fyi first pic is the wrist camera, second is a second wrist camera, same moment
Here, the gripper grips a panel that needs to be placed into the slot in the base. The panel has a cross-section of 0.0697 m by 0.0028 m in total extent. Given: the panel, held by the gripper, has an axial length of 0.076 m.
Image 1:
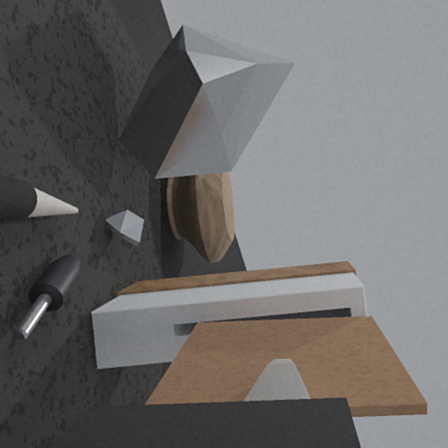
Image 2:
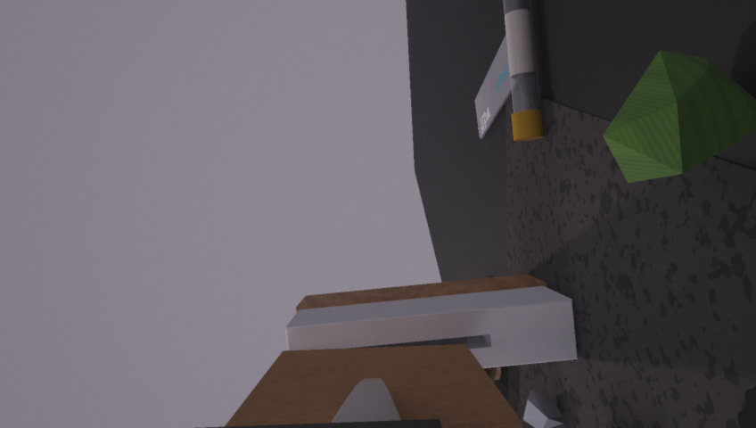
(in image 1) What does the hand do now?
Turn the panel 3° counterclockwise, as seen from its tail end. Move the panel 0.009 m left. Then slide it straight in.
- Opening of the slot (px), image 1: x=262, y=321
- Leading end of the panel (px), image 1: x=284, y=322
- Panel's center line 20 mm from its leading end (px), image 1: x=284, y=338
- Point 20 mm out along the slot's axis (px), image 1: x=259, y=336
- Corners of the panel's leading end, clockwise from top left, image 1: x=198, y=322, x=371, y=315, x=371, y=322, x=198, y=329
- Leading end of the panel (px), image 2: x=374, y=350
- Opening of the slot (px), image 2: x=397, y=349
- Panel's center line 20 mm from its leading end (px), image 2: x=373, y=365
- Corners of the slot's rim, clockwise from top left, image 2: x=304, y=352, x=490, y=334, x=491, y=346, x=305, y=364
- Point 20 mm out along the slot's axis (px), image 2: x=400, y=365
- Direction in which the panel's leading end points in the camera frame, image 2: [0.00, 0.02, 1.00]
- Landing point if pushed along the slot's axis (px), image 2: x=374, y=349
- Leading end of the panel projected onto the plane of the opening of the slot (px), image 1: x=284, y=321
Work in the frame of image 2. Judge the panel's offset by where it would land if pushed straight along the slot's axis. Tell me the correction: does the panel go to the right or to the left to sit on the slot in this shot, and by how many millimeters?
To the right, 9 millimeters
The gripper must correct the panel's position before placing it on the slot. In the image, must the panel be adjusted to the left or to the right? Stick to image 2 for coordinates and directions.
To the right
